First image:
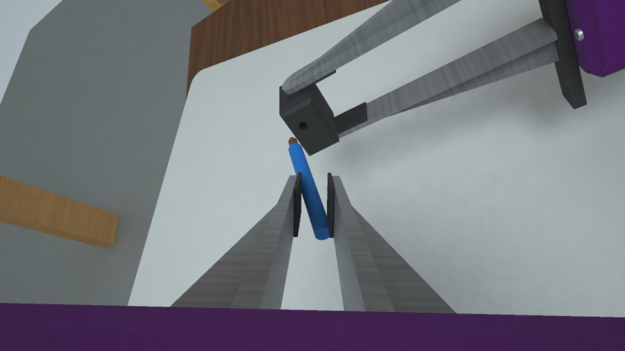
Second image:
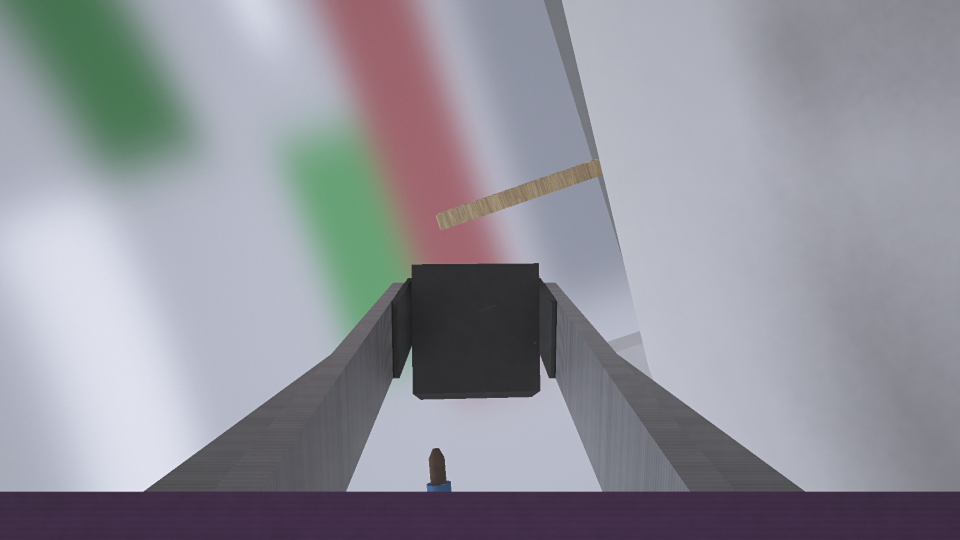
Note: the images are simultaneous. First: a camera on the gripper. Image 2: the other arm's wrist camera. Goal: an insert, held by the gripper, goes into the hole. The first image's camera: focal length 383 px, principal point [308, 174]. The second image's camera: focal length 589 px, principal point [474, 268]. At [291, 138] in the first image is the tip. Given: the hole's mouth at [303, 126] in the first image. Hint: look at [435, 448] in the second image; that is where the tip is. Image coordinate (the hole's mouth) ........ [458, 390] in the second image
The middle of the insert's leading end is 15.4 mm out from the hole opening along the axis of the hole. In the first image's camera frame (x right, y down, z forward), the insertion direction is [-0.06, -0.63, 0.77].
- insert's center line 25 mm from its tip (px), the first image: [302, 171]
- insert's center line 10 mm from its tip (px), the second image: [439, 488]
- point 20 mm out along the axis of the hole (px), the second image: [458, 470]
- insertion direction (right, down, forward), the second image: [-0.01, -1.00, 0.00]
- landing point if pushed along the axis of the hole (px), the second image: [435, 388]
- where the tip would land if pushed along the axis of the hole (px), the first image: [290, 121]

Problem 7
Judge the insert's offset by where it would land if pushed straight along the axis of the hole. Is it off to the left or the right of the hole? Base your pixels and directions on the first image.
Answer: left

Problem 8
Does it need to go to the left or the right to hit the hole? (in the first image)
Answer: right

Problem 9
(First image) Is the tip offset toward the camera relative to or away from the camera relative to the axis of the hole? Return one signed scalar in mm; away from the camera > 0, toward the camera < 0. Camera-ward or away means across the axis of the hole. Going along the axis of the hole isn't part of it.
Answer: -3.5

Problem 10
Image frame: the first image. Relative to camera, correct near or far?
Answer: Far

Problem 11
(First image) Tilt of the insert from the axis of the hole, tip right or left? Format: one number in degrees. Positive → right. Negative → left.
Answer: -9
